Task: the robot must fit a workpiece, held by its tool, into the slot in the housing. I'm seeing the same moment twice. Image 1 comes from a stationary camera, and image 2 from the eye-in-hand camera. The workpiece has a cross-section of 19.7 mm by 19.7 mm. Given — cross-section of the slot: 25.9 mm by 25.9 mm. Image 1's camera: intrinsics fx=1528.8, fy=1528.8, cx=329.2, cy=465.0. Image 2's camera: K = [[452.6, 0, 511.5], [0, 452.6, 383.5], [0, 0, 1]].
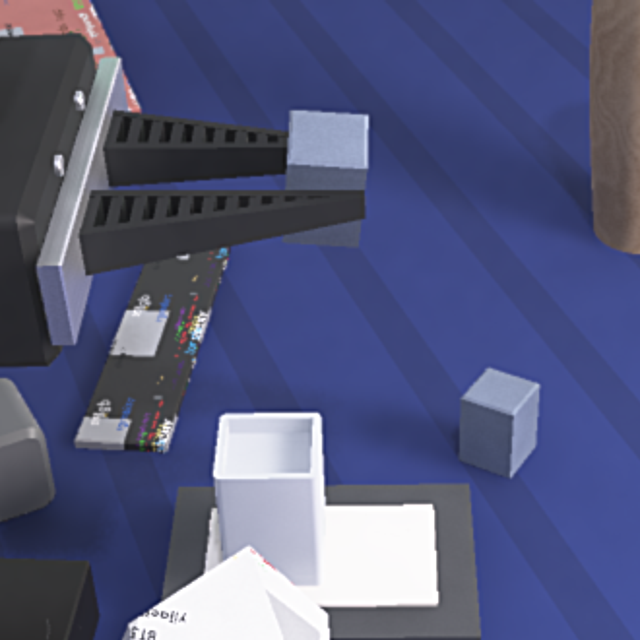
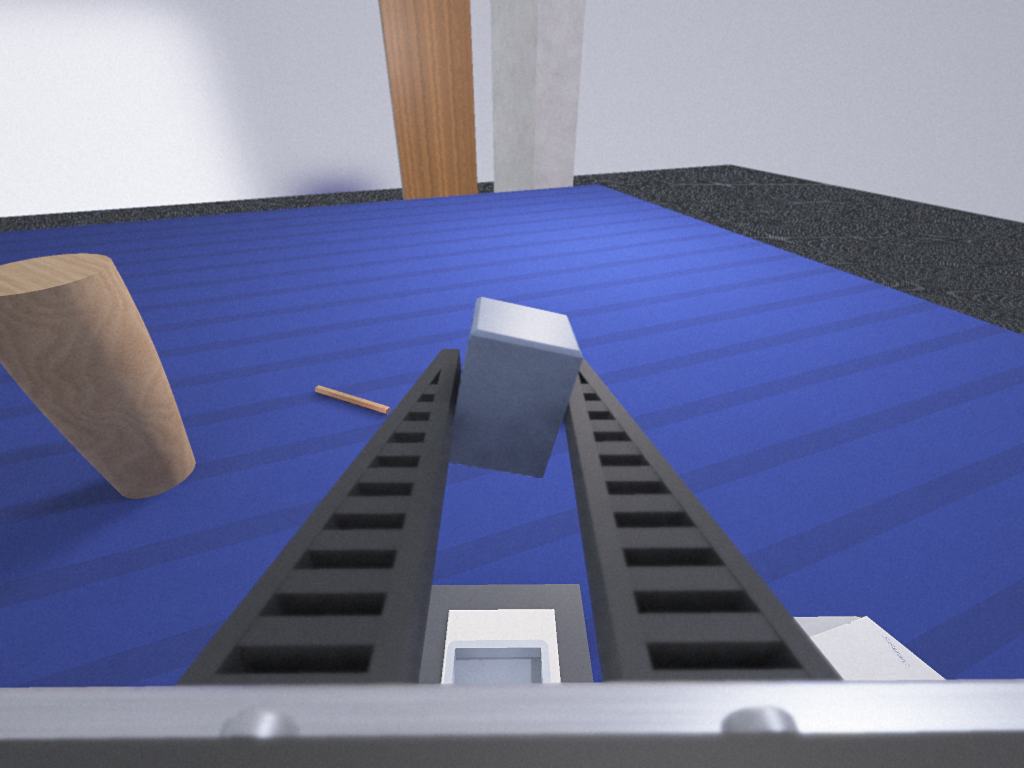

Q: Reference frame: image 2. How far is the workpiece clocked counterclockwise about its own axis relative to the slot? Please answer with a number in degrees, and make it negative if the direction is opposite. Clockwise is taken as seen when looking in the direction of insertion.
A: 0

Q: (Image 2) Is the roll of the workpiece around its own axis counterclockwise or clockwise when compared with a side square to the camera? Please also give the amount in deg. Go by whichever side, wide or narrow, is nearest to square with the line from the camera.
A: Counterclockwise, 8 degrees

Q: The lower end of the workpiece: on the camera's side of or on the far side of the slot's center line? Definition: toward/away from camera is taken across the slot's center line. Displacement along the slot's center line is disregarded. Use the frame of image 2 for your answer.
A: Far side

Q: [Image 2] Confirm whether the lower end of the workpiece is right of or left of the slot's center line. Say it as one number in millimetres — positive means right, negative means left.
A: 1.5

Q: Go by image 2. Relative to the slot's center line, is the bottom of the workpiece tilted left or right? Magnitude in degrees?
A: Left, 13 degrees

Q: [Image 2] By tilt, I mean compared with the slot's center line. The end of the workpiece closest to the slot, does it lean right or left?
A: It leans left.

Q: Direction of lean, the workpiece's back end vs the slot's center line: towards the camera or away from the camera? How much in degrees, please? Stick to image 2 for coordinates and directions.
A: Away, 5 degrees
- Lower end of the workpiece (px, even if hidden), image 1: [321, 220]
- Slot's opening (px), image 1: [268, 445]
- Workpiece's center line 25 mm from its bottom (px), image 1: [327, 148]
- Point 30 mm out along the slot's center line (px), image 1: [261, 362]
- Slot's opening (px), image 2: [497, 696]
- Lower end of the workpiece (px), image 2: [494, 444]
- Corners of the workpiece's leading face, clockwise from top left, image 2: [457, 414], [532, 428], [537, 477], [449, 462]
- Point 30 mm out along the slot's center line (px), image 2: [494, 641]
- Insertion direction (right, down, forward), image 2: [0.00, 0.83, 0.56]
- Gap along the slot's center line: 76.2 mm
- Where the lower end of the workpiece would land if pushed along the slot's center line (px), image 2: [499, 629]
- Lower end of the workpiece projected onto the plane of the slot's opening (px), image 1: [330, 445]

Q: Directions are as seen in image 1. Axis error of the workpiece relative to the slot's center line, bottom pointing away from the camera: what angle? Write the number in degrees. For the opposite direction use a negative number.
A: 14

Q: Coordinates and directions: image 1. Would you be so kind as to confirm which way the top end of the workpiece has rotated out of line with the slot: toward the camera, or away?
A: Toward
